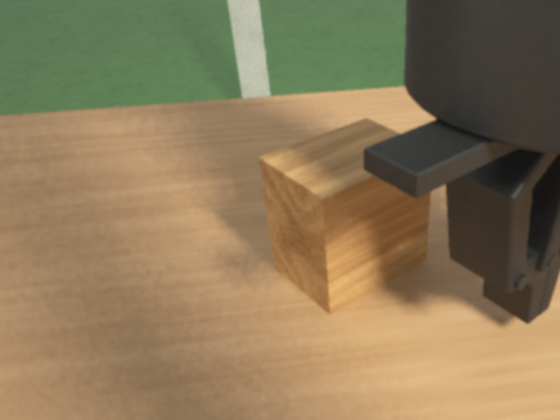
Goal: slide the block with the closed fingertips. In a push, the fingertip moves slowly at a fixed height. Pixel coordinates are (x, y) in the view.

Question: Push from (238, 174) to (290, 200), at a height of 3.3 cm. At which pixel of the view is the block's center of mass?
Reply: (349, 212)

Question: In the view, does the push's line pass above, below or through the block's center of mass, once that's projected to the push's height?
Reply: Below it

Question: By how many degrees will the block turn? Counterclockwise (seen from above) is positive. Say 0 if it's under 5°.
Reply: 16
